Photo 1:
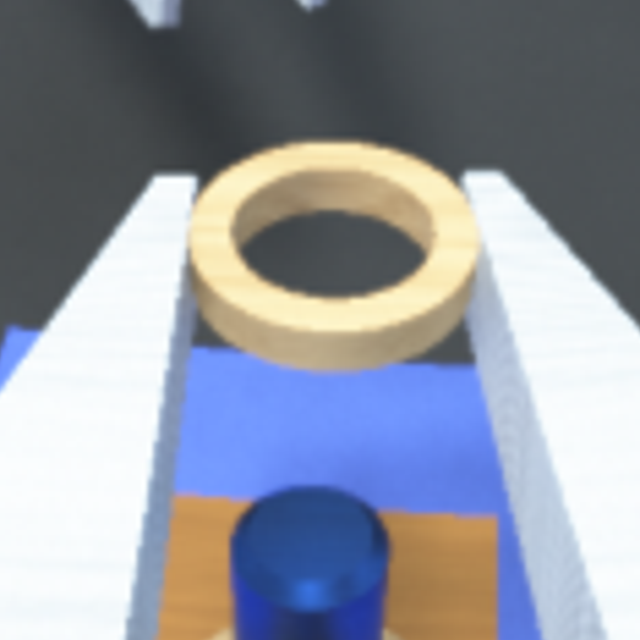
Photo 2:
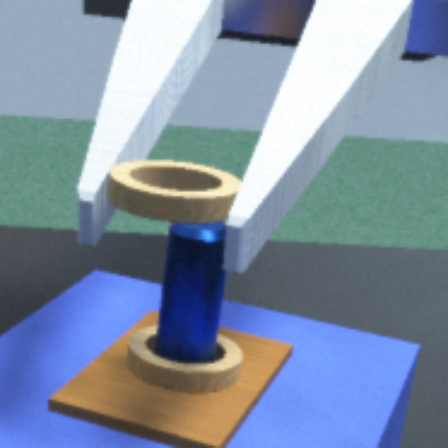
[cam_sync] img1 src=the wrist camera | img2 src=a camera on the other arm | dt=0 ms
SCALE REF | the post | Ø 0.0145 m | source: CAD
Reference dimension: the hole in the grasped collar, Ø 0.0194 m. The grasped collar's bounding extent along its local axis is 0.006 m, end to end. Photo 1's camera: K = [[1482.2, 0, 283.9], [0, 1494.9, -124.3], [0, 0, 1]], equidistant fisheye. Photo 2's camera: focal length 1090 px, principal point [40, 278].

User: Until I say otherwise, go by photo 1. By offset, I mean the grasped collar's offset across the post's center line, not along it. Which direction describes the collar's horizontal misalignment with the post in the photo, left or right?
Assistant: Right

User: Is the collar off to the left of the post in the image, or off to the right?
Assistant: It's off to the right.

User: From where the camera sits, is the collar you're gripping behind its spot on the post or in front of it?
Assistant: Behind
